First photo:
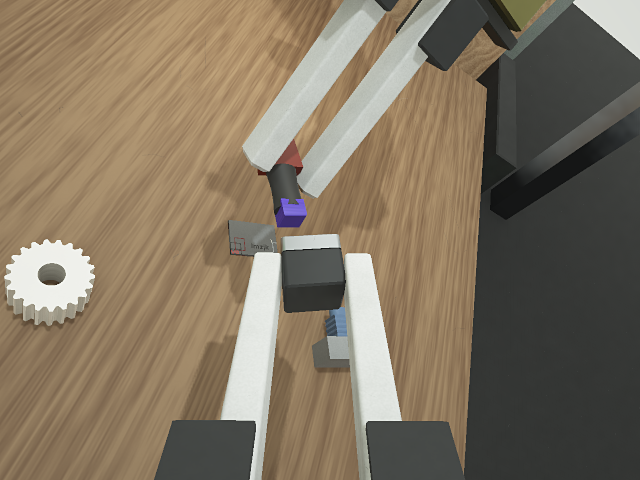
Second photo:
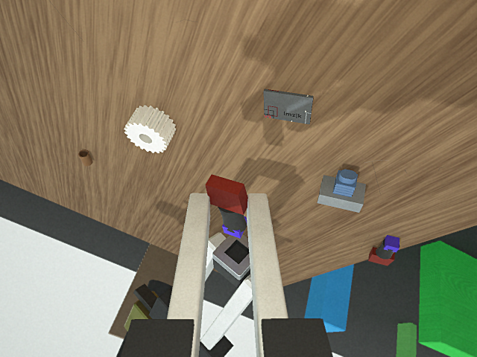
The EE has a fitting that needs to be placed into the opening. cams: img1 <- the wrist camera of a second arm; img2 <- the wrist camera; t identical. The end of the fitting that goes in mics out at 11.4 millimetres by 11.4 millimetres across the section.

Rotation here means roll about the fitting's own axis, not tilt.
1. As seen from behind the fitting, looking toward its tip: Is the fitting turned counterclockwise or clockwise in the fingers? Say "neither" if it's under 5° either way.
clockwise
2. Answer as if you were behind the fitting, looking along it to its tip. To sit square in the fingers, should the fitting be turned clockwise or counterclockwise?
counterclockwise
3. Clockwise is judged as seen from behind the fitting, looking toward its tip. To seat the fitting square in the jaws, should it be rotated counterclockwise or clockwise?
counterclockwise
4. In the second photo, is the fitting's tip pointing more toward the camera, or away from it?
away
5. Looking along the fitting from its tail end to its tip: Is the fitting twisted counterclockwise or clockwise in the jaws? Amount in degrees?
25° clockwise
